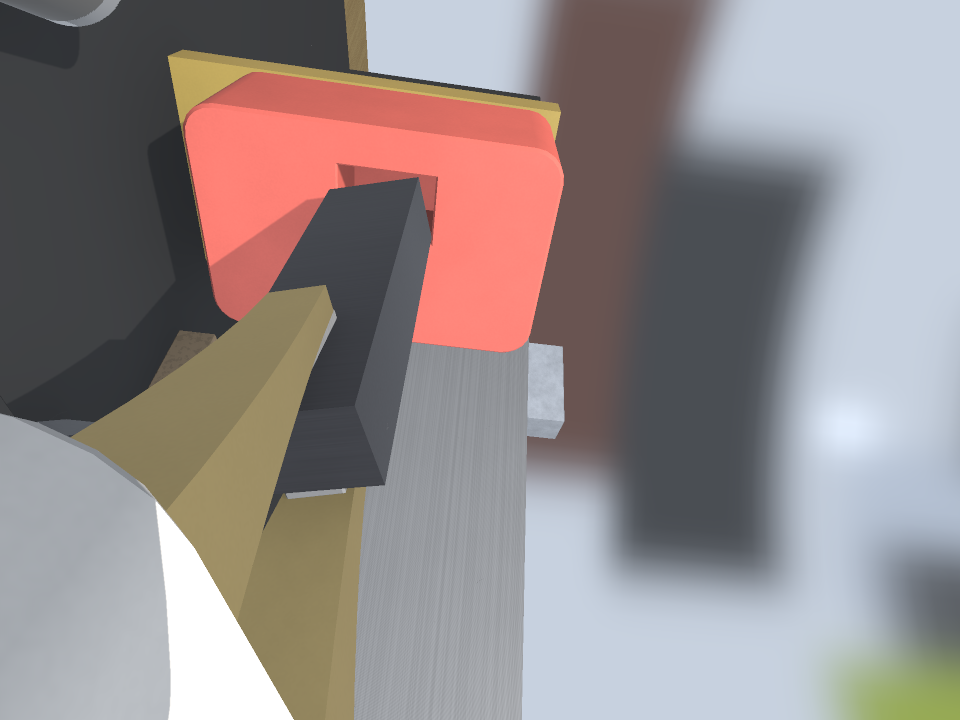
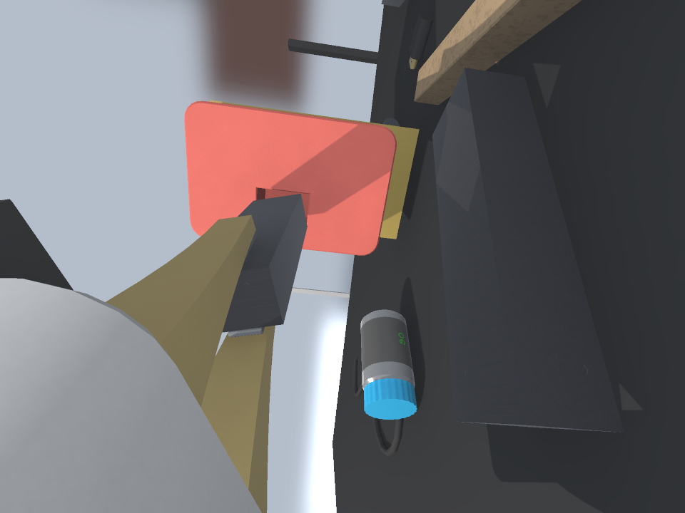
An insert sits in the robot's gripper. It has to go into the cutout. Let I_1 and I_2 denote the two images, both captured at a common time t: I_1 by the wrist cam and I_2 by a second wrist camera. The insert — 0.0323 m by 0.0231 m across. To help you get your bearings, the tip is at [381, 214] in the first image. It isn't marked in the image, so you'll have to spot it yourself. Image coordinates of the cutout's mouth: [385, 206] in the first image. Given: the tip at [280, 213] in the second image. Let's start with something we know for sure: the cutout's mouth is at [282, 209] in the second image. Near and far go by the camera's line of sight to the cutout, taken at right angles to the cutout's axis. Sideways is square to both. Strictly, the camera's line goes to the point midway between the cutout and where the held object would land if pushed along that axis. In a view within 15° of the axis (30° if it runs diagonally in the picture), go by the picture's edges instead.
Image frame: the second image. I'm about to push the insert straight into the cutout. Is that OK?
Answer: Not yet. Twist the insert 16° clockwise, as seen from its back end. Then slide it straight in.
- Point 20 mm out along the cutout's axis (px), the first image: [376, 229]
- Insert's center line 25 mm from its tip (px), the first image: [370, 245]
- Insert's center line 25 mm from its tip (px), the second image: [274, 224]
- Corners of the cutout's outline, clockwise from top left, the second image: [257, 187], [309, 194], [306, 230], [255, 224]
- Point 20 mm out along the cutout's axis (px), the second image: [277, 218]
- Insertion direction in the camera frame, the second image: [-0.02, -0.40, 0.92]
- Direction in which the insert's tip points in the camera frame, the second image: [-0.02, -0.39, 0.92]
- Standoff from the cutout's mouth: 8.2 mm
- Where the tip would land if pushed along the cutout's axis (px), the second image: [282, 210]
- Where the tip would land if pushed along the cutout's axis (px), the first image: [385, 205]
